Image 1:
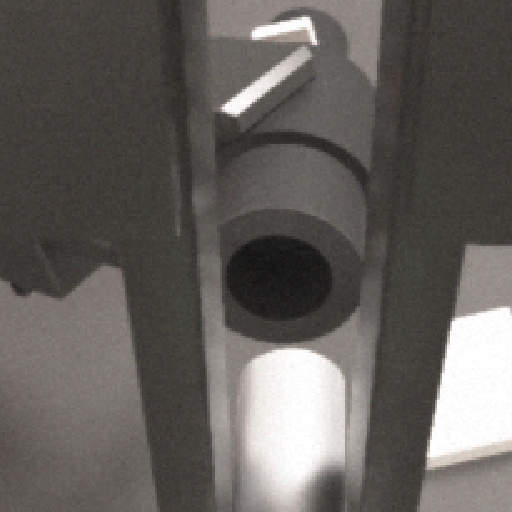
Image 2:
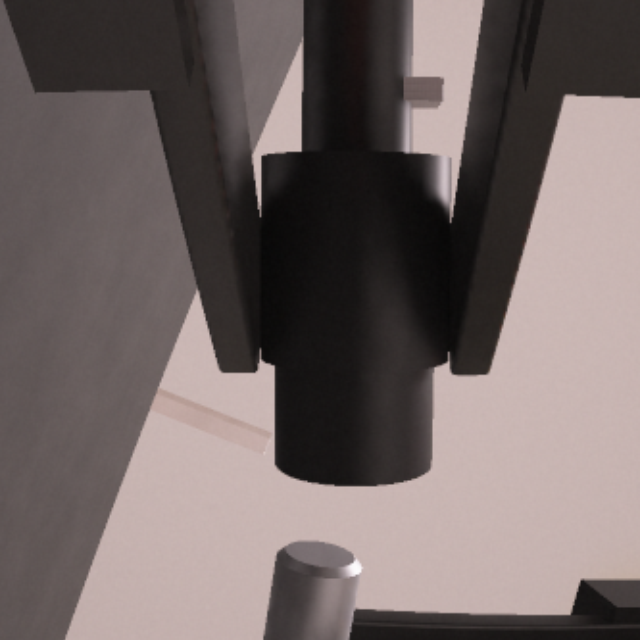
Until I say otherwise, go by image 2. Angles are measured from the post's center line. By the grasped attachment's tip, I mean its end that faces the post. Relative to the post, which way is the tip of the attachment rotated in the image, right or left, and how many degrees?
Right, 9.0 degrees

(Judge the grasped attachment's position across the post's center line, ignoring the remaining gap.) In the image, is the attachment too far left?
No

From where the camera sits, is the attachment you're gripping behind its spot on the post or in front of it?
In front

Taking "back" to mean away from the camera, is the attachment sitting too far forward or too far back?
too far forward

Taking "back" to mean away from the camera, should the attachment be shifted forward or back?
back
